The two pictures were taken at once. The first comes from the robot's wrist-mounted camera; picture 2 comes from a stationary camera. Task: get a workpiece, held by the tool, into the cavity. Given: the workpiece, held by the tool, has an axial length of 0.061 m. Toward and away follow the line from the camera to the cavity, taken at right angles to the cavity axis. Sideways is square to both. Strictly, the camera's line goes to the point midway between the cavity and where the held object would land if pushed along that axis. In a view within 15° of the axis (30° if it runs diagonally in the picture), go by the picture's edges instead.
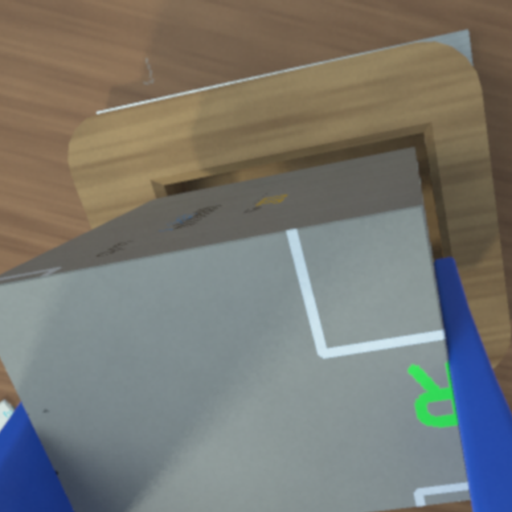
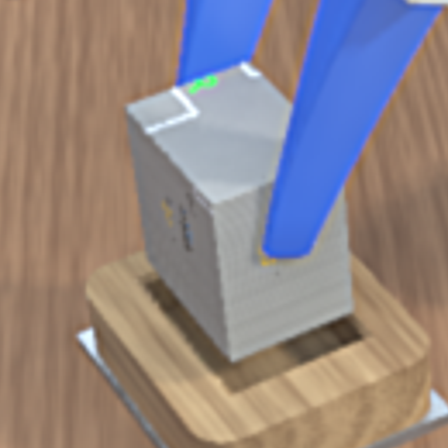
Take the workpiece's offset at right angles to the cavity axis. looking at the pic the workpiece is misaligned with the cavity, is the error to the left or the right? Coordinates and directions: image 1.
to the left
